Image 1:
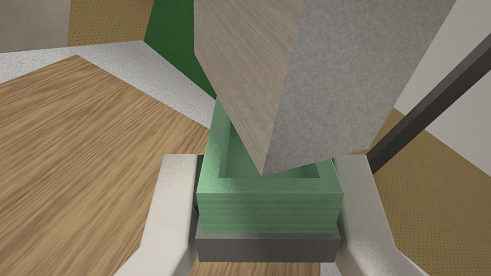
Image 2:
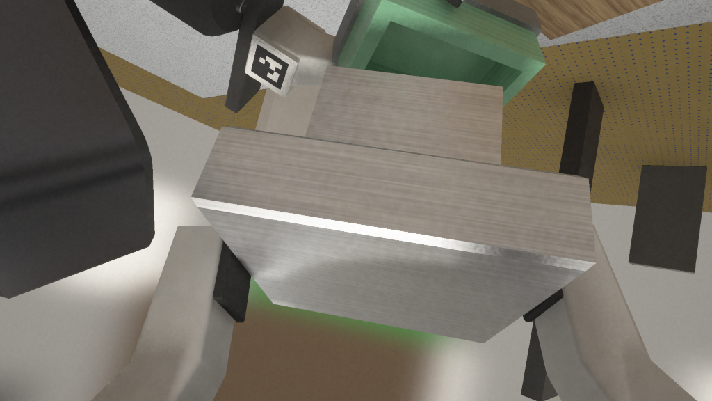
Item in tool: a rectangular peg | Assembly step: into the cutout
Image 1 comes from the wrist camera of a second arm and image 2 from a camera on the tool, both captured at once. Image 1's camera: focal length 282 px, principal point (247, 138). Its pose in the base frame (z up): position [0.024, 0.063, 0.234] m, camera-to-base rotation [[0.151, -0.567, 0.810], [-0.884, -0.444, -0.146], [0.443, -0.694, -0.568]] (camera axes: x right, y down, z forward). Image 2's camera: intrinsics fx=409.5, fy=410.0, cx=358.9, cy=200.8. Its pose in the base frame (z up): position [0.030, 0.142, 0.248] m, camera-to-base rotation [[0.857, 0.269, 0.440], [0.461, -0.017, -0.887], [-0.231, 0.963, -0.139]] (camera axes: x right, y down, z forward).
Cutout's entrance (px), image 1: (265, 127)
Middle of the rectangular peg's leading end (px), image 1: (268, 94)
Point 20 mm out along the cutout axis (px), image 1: (267, 59)
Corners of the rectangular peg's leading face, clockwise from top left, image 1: (194, 53), (272, 47), (368, 148), (261, 176)
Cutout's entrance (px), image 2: (437, 78)
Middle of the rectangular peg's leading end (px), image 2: (409, 108)
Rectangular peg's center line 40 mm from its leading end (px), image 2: (384, 250)
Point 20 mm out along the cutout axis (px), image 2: (445, 131)
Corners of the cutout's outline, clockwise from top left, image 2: (390, 20), (523, 71), (473, 123), (355, 85)
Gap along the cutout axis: 15.8 mm
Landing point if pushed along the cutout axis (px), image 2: (405, 66)
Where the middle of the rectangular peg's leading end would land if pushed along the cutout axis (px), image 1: (266, 150)
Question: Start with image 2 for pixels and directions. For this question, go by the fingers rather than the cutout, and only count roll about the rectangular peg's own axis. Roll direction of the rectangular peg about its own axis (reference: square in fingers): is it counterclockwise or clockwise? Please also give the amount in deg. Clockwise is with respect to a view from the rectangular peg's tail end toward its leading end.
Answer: Counterclockwise, 0.6°
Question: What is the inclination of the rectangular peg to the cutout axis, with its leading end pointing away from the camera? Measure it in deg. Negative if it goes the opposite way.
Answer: -0.7
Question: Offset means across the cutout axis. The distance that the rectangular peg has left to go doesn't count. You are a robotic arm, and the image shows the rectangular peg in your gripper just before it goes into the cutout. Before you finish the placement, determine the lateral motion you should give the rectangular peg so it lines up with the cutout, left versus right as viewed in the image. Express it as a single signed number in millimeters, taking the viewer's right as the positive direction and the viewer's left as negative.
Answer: +8.6 mm
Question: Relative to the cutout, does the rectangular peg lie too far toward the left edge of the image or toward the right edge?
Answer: It lies too far toward the left edge.
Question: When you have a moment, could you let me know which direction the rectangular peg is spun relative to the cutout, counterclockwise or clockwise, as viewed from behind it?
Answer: Counterclockwise
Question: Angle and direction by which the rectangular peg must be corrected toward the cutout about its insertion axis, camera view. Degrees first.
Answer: 23.5° clockwise
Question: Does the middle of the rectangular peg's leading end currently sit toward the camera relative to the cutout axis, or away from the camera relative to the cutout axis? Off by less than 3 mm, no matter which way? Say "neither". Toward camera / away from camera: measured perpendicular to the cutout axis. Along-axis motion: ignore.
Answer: Toward
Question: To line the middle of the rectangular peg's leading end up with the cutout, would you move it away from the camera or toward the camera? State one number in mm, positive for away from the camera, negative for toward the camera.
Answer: +6.3
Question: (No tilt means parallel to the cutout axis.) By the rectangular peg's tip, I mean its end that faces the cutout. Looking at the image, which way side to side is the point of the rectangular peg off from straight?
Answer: Right
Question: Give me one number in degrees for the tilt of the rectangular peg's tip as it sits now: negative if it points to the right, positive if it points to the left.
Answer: -11.1°
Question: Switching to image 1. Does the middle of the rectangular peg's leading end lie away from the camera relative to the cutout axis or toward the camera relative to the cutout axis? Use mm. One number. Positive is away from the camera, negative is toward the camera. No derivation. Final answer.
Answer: -10.7
